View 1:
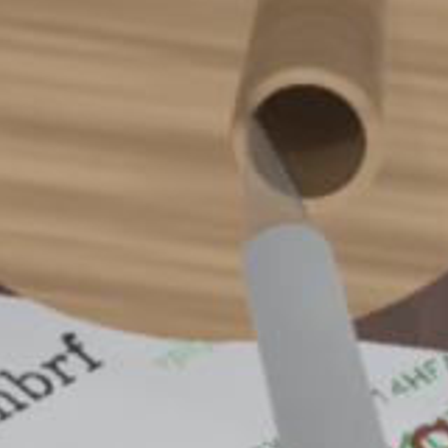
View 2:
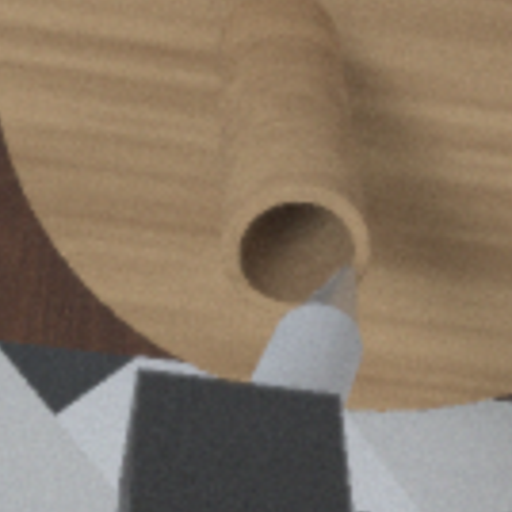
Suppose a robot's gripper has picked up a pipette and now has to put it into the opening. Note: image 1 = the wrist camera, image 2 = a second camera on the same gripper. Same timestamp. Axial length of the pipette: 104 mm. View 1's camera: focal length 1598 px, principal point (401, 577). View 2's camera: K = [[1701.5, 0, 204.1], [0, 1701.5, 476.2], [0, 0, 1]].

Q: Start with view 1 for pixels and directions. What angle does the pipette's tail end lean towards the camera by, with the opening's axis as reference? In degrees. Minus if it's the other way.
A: -9.3
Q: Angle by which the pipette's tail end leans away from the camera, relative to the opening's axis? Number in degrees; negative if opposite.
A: 9.3
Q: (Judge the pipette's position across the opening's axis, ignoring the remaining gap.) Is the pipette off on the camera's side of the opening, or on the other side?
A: the camera's side
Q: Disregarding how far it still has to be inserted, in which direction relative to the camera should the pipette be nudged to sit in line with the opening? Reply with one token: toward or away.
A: away
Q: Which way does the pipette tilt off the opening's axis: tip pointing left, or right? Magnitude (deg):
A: 13.8° left
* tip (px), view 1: (250, 124)
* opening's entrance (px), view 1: (306, 142)
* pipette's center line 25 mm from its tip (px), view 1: (285, 259)
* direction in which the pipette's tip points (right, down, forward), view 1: [-0.20, -0.74, 0.64]
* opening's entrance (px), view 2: (296, 253)
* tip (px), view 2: (348, 271)
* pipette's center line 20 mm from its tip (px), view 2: (324, 329)
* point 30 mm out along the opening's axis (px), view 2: (308, 398)
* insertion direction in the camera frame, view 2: [0.00, -0.60, 0.80]
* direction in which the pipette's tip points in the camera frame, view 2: [0.20, -0.42, 0.88]
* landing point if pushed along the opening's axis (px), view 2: (348, 270)
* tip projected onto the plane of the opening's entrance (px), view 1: (251, 123)
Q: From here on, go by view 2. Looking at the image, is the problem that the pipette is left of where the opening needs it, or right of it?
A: It's right of it.
